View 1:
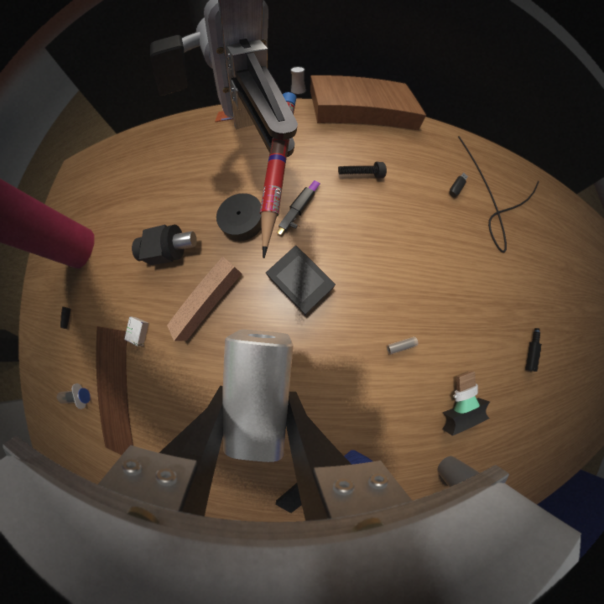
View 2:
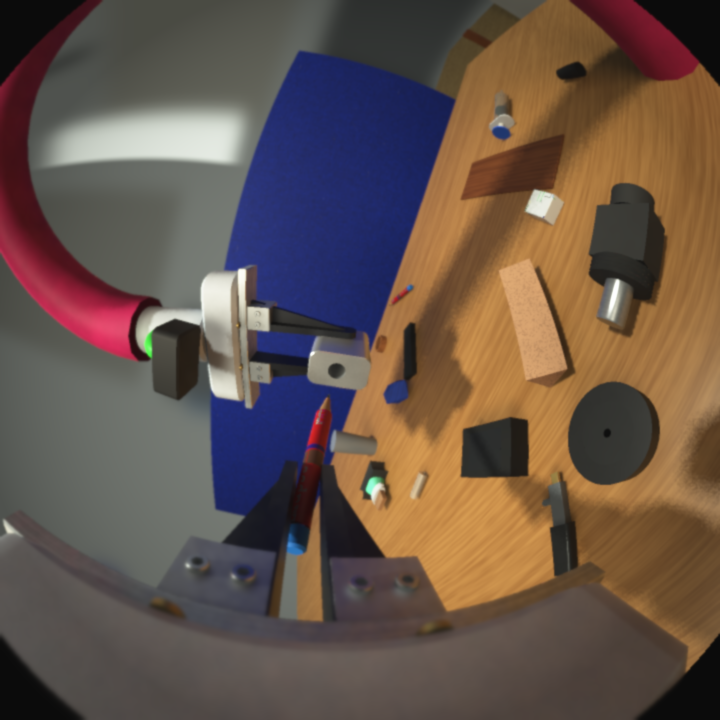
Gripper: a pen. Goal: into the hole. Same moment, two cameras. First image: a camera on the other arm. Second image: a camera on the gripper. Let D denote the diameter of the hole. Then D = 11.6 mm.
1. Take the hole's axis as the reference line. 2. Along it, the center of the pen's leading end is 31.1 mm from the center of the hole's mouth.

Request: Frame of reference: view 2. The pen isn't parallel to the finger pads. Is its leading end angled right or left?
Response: Right
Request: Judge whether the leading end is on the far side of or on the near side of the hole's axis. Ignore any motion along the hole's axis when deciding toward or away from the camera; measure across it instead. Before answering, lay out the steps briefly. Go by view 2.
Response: View 2: leading end at (329, 394), hole at (336, 371)
View 1: leading end at (263, 258), hole at (261, 335)
Let g be the gap along the axis, d the offset away from view 2's camera, and s the offset to the right in view 2
s ≈ -2.8 mm
In view 2 it looks 13.2 mm out along the axis: 0.49 g + 0.87 d + 0.01 s = 13.2
In view 1 it looks 30.6 mm out along the axis: 0.99 g + 0.12 s = 30.6
Solving: g = 31.2 mm, d = -2.4 mm
Final answer: Near side
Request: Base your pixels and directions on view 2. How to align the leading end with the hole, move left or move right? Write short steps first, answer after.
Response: Leading end at (329, 394), hole at (336, 371)
Gap along the axis ≈ 31.1 mm
Pushed straight in, it lands at (332, 367)
Its miss has a component of 4.4 px left
Scale that way ≈ 1.56 px/mm
Offset = 4.4 / 1.56 = 2.8 mm
Final answer: Right
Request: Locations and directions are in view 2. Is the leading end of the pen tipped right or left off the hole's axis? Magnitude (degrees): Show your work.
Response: Leading end at (329, 394)
50 mm back along its center line: (313, 461)
If it were straight, that would be at (320, 463)
The difference has a component of 7.6 px left
At about 2.5 px/mm, that's 7.6 / 2.5 = 3.0 mm
Its back end leans asin(3.0 / 50) = 3° that way, so its leading end points right
Final answer: 3° right
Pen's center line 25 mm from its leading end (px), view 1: (271, 200)
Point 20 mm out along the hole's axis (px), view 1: (266, 286)
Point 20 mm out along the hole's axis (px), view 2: (335, 387)
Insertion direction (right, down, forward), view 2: [-0.02, -0.45, 0.89]
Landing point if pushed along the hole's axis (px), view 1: (255, 336)
